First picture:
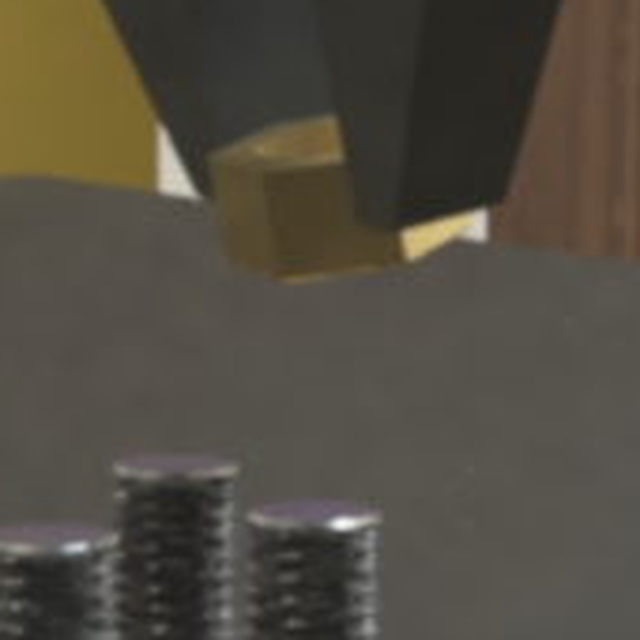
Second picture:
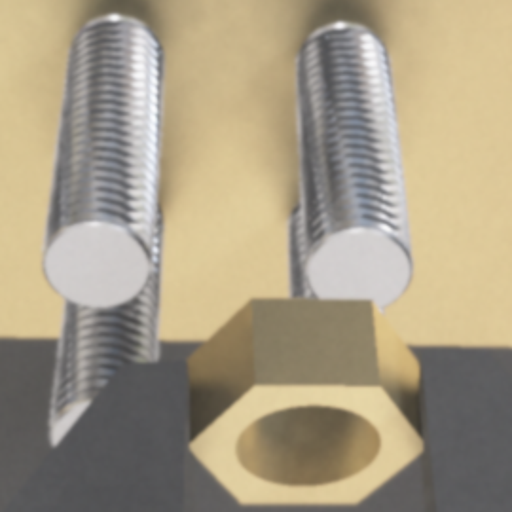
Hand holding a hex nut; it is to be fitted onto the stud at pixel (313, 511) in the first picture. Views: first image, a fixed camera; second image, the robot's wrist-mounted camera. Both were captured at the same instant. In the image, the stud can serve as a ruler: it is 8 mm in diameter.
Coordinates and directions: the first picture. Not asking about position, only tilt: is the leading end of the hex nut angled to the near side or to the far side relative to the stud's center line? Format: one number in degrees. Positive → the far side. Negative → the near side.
8

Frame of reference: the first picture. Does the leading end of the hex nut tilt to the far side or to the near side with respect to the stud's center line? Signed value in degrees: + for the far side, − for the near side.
8

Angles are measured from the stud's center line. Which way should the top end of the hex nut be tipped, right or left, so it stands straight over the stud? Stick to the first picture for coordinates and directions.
It should be tipped right.

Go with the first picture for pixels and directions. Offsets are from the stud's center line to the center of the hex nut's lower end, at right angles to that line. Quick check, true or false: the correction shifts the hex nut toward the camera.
True

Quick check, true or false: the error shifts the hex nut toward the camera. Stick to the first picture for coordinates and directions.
False
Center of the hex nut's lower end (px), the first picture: (351, 247)
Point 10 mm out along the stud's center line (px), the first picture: (317, 341)
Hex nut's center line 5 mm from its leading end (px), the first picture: (337, 167)
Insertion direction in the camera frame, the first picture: [-0.03, 1.00, 0.07]
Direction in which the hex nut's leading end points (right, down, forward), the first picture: [0.13, 0.96, 0.24]
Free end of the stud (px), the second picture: (359, 273)
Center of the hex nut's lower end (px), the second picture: (302, 357)
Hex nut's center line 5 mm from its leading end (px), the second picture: (306, 422)
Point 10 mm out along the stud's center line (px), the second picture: (366, 364)
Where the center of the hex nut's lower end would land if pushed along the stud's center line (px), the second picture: (297, 219)
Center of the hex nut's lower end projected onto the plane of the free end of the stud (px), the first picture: (345, 493)
